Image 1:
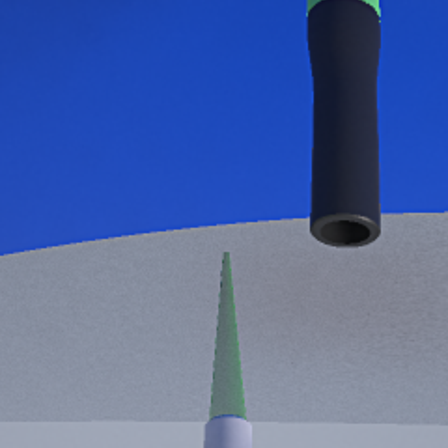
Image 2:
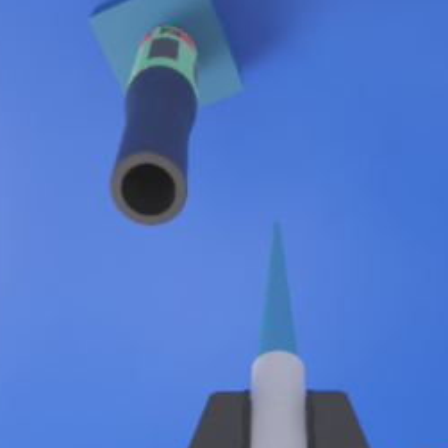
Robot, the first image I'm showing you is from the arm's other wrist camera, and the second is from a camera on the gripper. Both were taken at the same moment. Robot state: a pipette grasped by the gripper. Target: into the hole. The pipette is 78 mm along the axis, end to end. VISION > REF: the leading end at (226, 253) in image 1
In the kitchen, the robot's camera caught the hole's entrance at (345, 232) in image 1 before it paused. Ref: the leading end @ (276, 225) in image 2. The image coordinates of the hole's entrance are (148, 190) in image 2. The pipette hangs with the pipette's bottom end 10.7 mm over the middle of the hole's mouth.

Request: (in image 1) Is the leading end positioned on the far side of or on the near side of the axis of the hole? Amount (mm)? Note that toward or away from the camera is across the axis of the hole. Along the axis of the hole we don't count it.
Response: Near side, 6.6 mm
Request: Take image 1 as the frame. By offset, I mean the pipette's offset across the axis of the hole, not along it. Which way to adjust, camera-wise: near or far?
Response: Far.
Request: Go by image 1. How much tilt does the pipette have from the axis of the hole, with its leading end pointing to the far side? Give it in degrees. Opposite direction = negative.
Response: 13
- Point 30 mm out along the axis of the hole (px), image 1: (342, 351)
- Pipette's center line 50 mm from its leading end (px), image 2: (278, 401)
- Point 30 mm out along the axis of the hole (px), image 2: (140, 247)
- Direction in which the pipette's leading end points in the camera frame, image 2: [0.00, -0.76, 0.65]
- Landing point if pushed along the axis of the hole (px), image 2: (272, 206)
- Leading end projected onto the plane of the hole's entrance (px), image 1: (229, 212)
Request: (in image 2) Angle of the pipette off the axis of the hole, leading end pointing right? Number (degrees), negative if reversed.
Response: 4
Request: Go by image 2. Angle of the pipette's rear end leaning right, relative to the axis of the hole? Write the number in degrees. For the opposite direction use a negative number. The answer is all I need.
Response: -4
